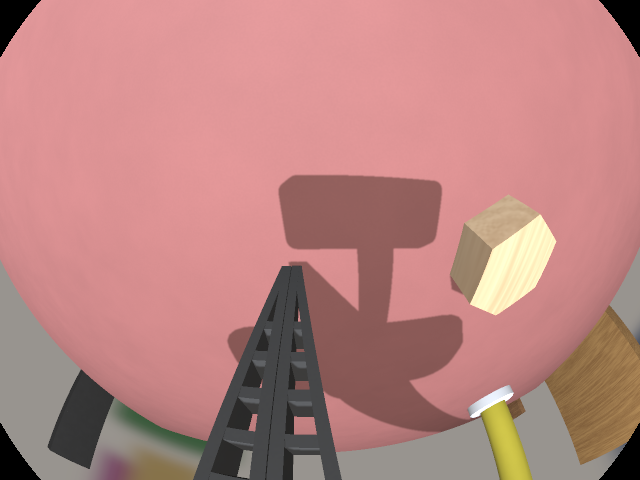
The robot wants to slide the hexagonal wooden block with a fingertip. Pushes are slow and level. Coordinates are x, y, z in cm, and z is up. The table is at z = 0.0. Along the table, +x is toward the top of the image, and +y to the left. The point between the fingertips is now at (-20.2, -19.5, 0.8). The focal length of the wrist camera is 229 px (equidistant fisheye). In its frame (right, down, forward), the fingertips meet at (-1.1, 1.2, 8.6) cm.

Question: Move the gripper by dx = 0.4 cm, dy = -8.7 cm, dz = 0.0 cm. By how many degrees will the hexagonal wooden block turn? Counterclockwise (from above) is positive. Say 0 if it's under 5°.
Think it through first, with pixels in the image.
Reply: The push goes from (292, 272) to (486, 256).
In the image, it goes mostly right.
The center of mass is at (505, 258). Projected to the push's height, it's at (502, 255).
The push's line passes through the center of mass.
Pushing right, through the center of mass, slides it with almost no turn.
Answer: 0
